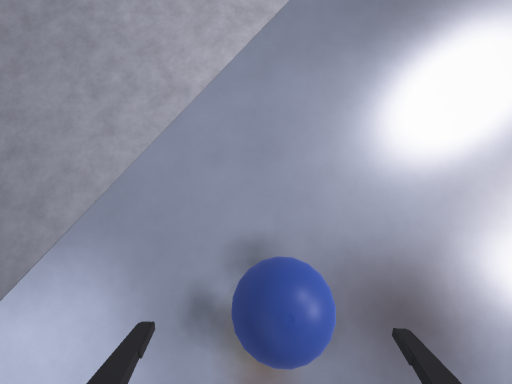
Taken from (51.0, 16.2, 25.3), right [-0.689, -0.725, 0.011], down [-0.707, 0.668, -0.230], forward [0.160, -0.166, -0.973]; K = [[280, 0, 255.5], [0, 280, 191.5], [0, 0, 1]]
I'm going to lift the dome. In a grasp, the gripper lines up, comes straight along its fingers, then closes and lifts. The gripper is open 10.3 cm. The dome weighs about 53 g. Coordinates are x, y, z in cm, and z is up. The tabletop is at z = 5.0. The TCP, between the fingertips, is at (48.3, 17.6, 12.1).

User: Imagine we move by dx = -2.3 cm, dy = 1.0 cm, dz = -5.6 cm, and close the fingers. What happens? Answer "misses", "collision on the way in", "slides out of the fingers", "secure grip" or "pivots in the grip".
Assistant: slides out of the fingers
